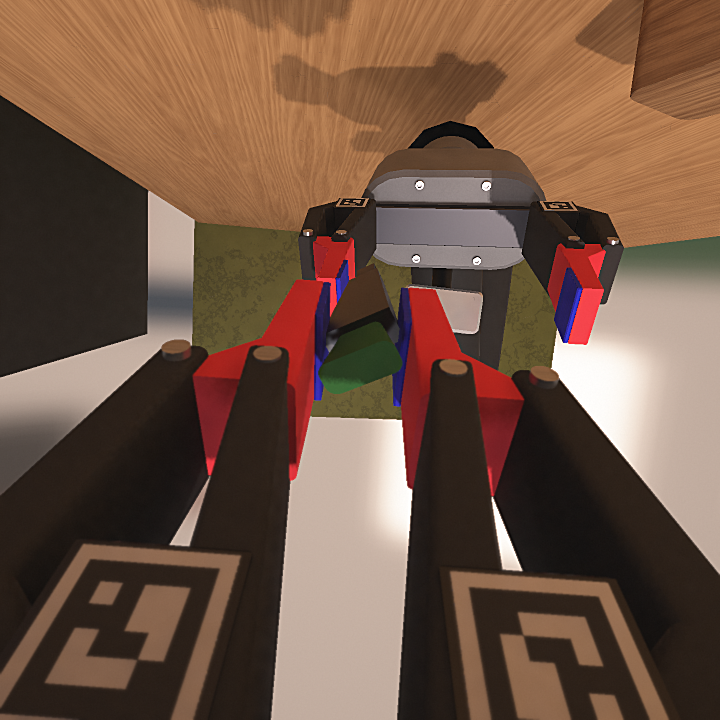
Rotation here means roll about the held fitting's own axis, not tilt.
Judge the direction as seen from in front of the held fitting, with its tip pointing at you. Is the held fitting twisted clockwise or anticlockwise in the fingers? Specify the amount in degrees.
clockwise, 29°
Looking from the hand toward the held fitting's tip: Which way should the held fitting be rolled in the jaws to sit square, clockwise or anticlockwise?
clockwise
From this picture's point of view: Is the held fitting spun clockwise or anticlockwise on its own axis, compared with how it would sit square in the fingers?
anticlockwise
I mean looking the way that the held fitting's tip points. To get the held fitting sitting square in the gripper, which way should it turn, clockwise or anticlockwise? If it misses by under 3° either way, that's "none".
clockwise
